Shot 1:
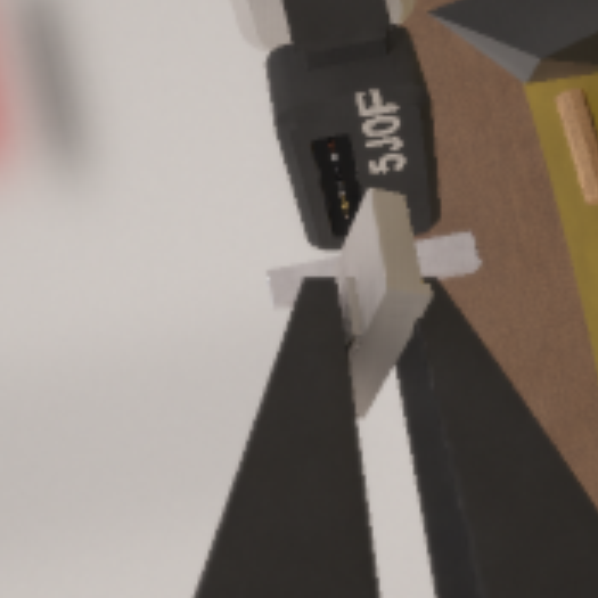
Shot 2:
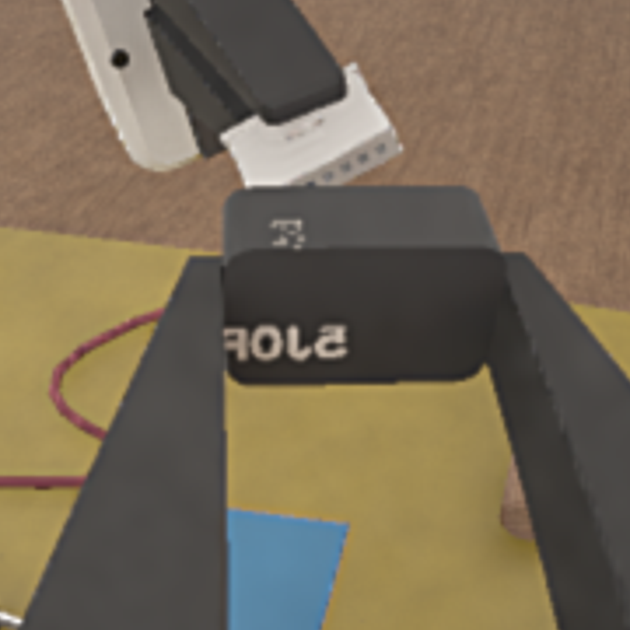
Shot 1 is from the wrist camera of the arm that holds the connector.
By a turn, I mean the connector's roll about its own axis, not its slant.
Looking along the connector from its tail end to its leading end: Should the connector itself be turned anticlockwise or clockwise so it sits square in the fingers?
anticlockwise
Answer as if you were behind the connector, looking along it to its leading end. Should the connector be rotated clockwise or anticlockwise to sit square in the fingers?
anticlockwise
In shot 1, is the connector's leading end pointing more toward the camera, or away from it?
away
